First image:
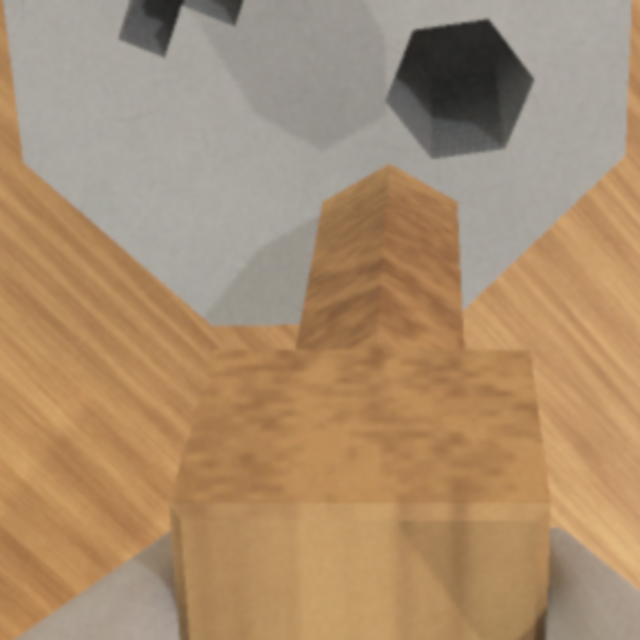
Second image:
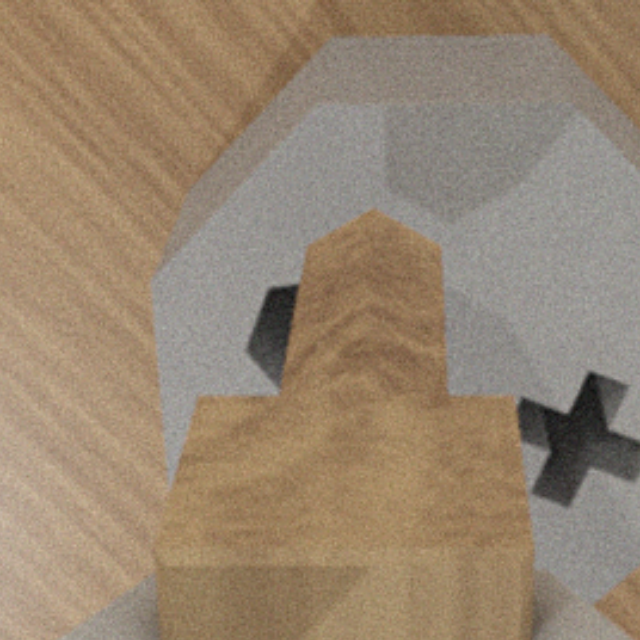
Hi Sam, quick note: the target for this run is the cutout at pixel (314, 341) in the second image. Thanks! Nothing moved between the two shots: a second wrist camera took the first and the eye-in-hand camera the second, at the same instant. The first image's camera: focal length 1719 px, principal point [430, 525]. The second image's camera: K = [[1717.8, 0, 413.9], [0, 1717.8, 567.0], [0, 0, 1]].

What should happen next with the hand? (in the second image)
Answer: Roll the held piece 22° clockwise, as seen from its tail end. Shift the held piece 8 mm to the left and 17 mm further from the camera. Then guide it straight in.

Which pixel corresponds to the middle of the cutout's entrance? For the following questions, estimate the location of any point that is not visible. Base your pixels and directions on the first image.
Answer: [459, 90]

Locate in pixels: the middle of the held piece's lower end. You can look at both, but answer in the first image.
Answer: [390, 239]

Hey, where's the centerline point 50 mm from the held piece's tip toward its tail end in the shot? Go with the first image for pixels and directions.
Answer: [381, 382]

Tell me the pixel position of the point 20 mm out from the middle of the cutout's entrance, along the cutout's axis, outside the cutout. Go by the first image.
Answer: [462, 126]

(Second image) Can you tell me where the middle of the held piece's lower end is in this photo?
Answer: [374, 283]

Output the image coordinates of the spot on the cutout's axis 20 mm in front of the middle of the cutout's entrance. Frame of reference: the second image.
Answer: [307, 391]

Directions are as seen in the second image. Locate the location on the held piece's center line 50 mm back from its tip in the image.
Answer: [365, 426]

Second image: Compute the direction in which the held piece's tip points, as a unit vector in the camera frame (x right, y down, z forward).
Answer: [0.00, -0.47, 0.88]

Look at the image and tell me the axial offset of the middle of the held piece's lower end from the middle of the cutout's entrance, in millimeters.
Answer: 19 mm

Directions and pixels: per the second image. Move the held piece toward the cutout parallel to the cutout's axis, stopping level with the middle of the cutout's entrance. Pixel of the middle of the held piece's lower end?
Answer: [377, 240]

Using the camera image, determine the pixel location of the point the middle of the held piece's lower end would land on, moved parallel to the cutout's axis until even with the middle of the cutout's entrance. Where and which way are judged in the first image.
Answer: [393, 197]
